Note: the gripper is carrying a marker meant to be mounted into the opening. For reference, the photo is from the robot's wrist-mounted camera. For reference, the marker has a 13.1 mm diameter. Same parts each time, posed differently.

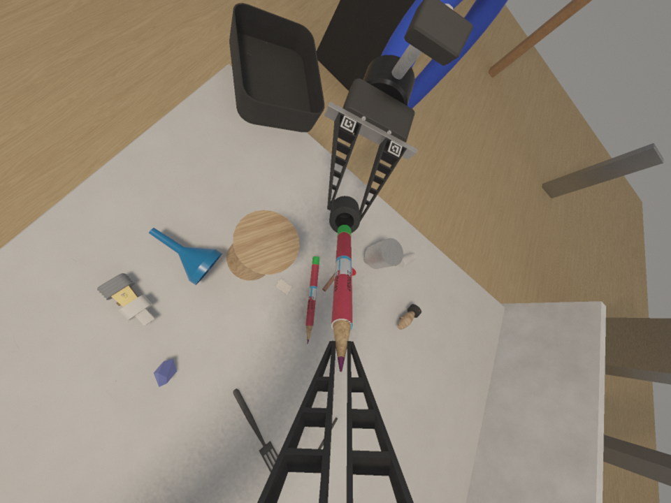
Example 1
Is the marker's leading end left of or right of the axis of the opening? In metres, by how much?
0.000 m

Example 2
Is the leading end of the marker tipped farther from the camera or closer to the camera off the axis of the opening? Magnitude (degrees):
0°

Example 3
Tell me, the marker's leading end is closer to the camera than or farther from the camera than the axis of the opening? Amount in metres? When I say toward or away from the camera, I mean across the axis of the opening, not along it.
0.000 m

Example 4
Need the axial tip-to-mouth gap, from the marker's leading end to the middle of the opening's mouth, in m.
0.019

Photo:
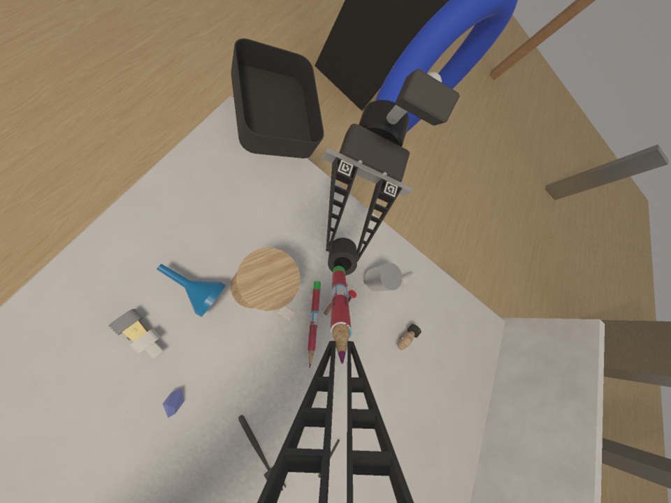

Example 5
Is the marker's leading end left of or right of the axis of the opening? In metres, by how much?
0.004 m left

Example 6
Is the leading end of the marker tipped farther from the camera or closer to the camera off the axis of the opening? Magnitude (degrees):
20° farther

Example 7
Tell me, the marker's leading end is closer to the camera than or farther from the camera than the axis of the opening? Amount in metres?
0.000 m

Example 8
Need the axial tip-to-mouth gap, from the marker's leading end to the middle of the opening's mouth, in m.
0.013

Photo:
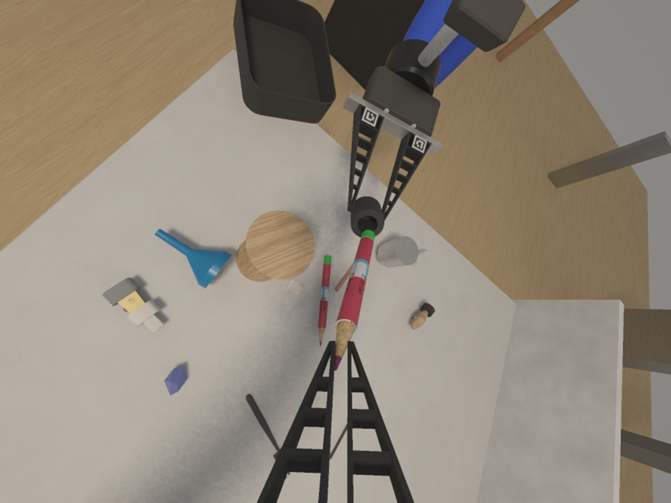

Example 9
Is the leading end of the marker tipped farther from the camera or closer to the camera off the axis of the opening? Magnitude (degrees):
6° farther

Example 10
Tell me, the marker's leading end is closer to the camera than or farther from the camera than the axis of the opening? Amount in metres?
0.011 m farther

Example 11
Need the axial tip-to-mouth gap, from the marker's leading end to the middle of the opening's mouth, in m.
0.003
